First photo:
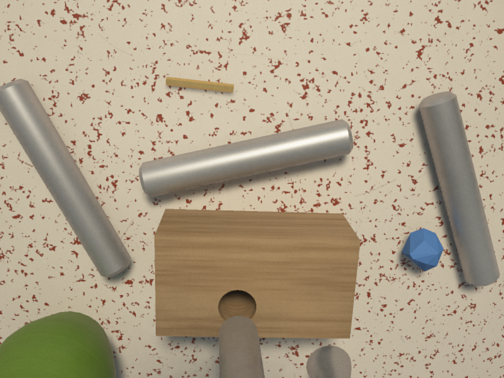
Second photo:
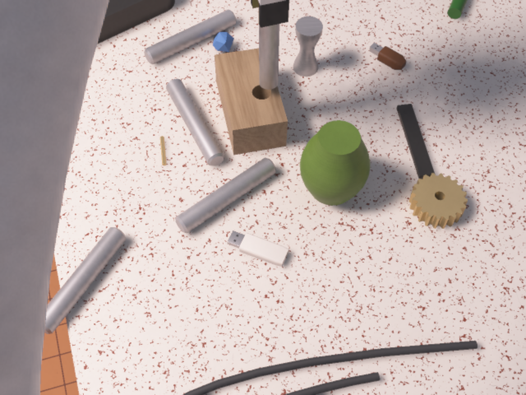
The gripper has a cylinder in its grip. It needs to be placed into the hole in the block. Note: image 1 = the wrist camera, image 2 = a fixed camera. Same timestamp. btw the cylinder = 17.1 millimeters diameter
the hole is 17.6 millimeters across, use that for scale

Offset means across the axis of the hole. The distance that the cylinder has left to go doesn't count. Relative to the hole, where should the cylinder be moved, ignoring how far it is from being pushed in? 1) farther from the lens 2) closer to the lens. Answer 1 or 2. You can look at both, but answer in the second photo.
2
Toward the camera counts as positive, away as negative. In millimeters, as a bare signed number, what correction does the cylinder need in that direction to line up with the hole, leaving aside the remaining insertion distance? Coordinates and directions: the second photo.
1.9
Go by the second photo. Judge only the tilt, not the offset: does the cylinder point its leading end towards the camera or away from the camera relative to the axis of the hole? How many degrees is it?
towards, 2°
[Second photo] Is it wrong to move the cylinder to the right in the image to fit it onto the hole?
Yes
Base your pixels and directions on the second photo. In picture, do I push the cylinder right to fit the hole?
No
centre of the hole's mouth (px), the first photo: (237, 307)
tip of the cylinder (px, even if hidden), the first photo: (238, 330)
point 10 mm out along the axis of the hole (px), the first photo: (237, 318)
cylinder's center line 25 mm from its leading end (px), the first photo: (241, 365)
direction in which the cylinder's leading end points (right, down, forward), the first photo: [-0.07, -0.27, 0.96]
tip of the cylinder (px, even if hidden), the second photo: (268, 83)
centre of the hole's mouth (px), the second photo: (261, 92)
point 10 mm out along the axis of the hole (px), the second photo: (261, 84)
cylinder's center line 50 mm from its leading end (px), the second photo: (269, 43)
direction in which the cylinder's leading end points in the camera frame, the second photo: [0.00, 0.56, 0.83]
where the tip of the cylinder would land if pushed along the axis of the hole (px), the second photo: (268, 90)
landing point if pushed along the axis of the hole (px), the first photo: (237, 319)
